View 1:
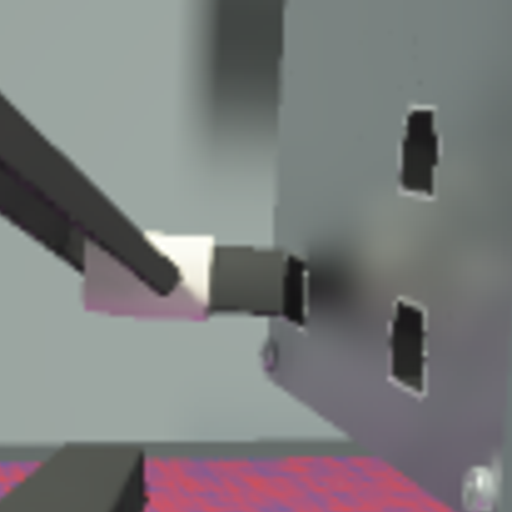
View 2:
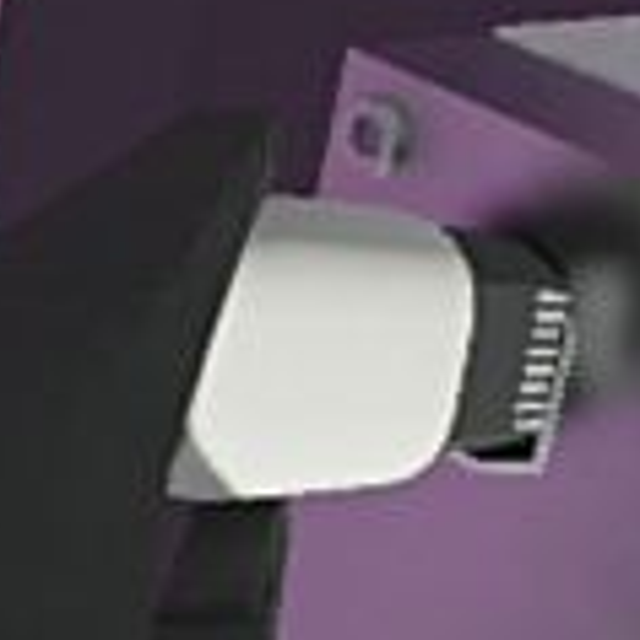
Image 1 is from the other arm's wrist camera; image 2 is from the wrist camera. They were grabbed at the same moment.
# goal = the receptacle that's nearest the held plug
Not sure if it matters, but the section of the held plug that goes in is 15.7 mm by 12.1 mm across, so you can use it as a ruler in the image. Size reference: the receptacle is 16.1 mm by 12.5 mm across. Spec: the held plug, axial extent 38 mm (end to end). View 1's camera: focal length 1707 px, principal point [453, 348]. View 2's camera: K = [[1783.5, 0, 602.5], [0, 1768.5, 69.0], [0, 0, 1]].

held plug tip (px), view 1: [283, 282]
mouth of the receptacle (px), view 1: [295, 290]
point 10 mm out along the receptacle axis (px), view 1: [244, 289]
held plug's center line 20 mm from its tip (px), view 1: [179, 277]
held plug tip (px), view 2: [491, 342]
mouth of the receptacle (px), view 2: [487, 362]
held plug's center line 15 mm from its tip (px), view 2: [367, 341]
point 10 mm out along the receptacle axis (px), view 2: [401, 390]
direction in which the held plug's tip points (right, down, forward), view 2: [0.51, 0.13, 0.85]
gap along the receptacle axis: 1.8 mm
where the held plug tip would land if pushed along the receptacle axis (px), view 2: [505, 337]
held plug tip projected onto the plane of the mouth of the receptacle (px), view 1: [292, 282]

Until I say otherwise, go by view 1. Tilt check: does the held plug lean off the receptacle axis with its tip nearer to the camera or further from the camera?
nearer

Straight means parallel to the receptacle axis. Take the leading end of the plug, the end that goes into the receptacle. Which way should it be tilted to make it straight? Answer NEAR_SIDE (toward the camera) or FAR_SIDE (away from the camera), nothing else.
FAR_SIDE

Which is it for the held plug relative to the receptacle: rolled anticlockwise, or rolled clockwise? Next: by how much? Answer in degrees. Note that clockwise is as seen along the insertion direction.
anticlockwise, 11°

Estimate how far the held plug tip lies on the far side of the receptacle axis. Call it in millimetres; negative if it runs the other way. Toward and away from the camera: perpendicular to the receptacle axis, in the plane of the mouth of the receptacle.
+2.5

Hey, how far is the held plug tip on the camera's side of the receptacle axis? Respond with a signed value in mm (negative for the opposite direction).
-2.5
